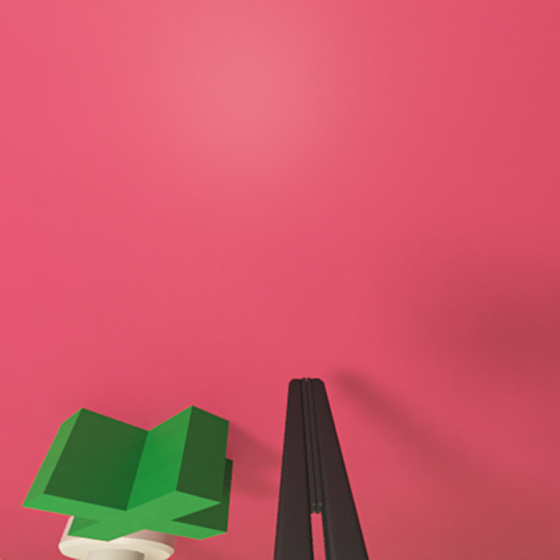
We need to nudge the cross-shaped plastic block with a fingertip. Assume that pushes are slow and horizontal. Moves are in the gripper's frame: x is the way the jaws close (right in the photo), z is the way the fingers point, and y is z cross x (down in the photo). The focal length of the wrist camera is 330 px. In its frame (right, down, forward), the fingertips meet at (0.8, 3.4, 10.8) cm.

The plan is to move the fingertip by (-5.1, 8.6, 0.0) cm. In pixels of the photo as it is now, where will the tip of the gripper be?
(192, 478)

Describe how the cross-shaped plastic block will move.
It slides, and turns clockwise by about 15° (seen from above).
